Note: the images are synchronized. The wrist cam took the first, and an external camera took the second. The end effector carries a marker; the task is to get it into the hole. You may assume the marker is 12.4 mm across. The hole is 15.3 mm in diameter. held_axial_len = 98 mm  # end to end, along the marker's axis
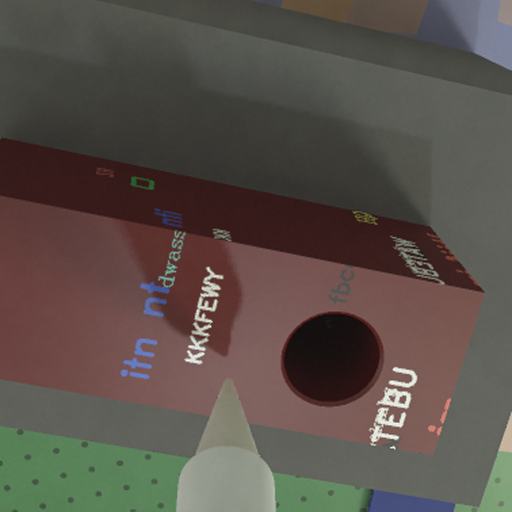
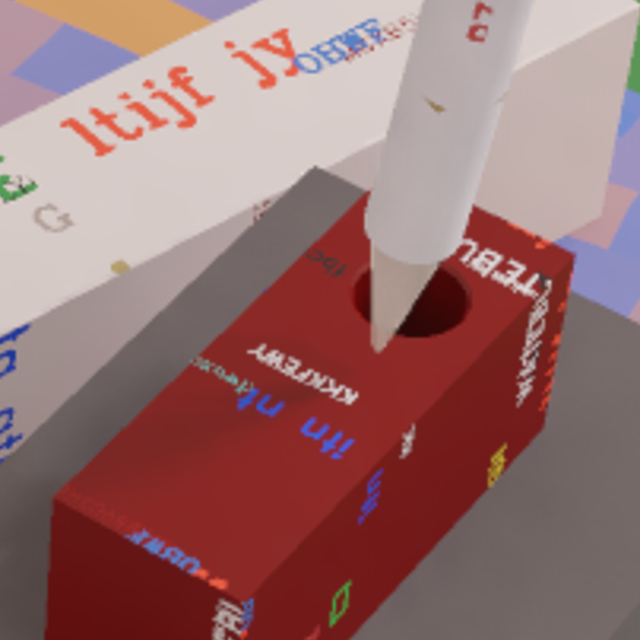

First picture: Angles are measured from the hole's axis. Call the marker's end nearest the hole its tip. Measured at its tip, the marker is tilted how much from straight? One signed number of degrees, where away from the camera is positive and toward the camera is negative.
-5°
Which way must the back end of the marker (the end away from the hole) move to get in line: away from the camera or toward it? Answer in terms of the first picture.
Toward it
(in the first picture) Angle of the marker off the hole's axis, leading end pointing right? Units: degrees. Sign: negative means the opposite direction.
6
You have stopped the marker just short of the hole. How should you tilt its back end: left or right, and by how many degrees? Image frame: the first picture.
Right, 6°
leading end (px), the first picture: (228, 381)
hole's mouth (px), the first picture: (332, 359)
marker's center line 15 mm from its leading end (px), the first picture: (227, 443)
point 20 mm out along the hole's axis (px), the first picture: (356, 423)
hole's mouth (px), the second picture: (410, 295)
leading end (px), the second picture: (377, 348)
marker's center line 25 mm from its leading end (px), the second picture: (415, 219)
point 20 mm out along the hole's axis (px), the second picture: (427, 181)
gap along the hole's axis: 0.005 m
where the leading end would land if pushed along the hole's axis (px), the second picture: (374, 376)
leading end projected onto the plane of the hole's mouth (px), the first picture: (226, 367)
